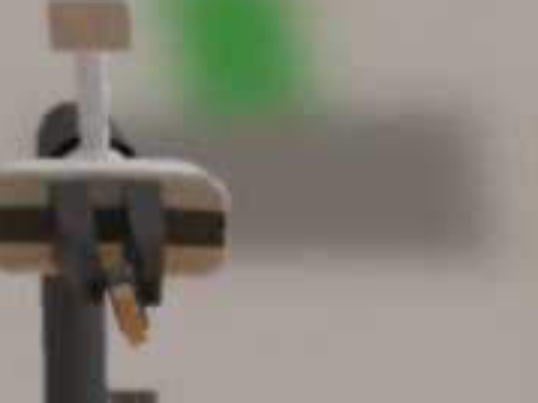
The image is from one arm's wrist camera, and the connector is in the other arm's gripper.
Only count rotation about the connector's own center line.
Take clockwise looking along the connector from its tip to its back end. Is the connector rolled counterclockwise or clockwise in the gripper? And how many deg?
counterclockwise, 19°
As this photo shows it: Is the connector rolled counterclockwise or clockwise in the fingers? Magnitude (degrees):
counterclockwise, 19°
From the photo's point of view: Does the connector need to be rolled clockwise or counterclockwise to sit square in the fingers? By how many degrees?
clockwise, 19°
